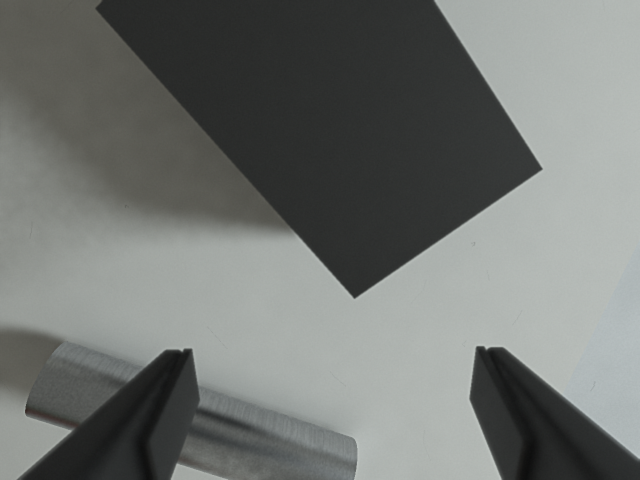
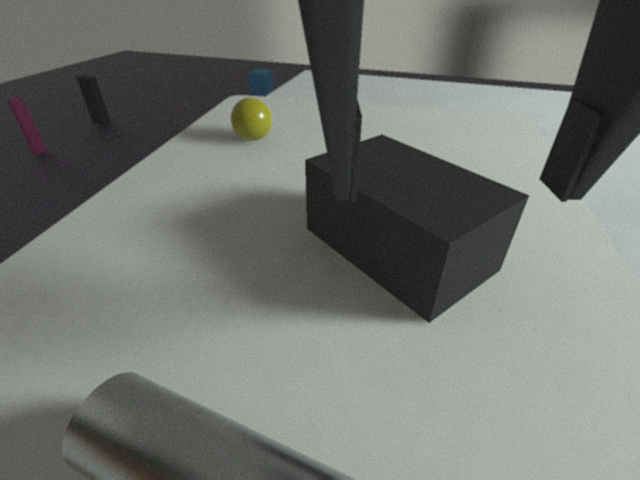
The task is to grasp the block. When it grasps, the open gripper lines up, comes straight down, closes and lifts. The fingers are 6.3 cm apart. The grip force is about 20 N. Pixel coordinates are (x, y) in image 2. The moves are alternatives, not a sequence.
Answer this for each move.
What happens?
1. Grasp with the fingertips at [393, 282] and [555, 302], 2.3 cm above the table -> It slips out as the fingers close.
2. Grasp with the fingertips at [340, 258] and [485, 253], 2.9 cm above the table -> A finger hits the block on the way in.
